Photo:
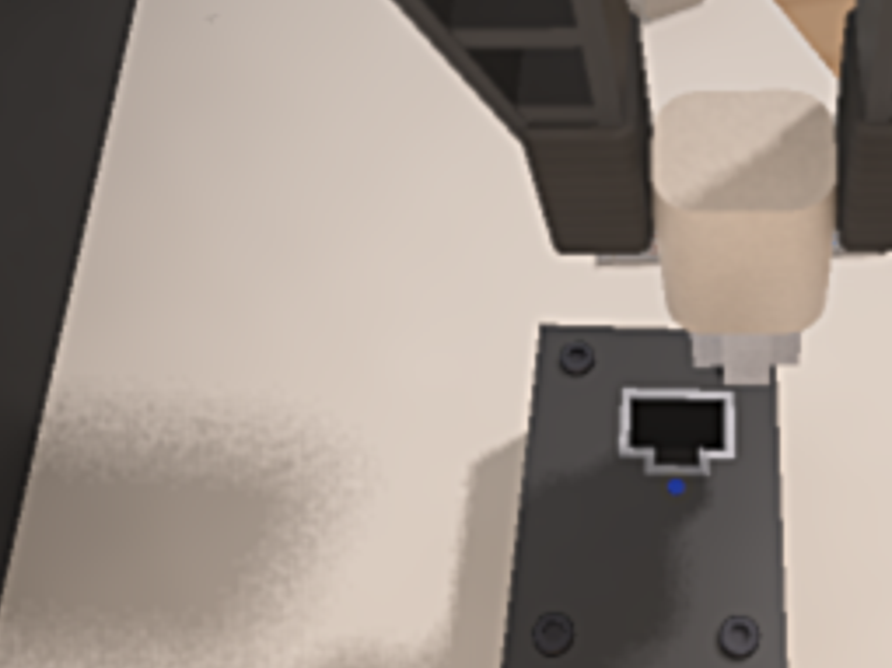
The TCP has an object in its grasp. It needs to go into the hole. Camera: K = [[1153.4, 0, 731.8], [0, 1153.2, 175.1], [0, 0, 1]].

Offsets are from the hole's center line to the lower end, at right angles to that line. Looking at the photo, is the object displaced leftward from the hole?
No
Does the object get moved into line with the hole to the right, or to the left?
left
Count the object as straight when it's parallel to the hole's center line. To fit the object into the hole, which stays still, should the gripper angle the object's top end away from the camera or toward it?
Angle the top end 7 degrees away from the camera.
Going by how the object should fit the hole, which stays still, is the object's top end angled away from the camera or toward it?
The top end is angled 7 degrees toward the camera.
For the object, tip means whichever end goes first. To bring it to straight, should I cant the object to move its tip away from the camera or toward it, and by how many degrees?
Tip toward the camera, 7°
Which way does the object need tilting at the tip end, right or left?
Left
